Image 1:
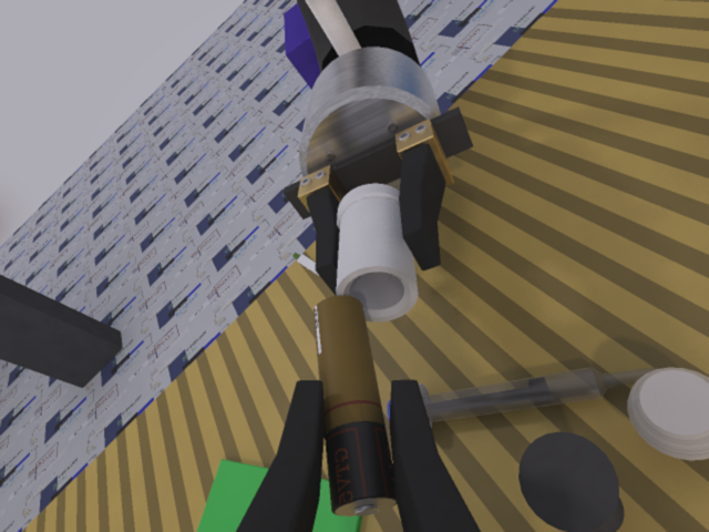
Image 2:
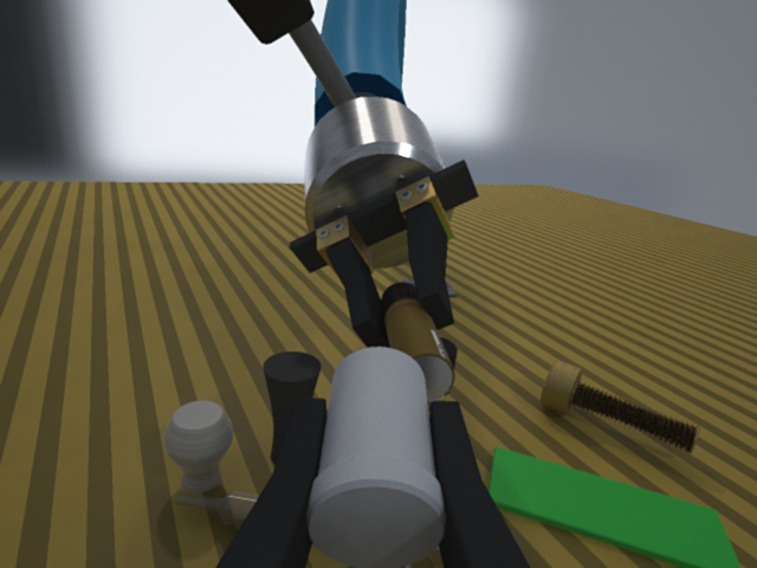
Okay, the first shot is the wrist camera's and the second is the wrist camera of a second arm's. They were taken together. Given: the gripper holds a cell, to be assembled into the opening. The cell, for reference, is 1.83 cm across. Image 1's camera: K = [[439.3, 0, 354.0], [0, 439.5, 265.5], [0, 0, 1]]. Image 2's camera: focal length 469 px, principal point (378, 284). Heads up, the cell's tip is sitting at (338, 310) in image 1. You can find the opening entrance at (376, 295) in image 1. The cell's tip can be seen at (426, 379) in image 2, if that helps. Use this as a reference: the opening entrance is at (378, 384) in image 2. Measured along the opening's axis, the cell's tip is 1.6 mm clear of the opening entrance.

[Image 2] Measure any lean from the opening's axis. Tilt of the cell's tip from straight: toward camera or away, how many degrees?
Toward, 8°

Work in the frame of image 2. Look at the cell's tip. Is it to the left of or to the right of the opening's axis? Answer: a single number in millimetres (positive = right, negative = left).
15

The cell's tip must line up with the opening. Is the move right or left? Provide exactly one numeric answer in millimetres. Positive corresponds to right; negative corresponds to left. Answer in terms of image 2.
-15

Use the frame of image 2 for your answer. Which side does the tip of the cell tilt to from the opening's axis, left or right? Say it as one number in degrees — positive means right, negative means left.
6

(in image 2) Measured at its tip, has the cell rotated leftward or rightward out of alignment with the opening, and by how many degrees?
Rightward, 6°
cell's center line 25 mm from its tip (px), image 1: (346, 372)
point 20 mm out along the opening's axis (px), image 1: (378, 341)
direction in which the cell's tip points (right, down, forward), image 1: [-0.14, -0.74, 0.65]
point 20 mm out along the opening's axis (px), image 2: (379, 346)
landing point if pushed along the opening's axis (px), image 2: (427, 382)
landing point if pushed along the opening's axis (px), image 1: (338, 306)

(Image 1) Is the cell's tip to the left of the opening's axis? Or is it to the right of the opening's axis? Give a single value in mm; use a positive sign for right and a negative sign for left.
-14

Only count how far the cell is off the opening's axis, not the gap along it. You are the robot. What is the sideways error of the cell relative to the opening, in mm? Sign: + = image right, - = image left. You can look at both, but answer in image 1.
-14 mm
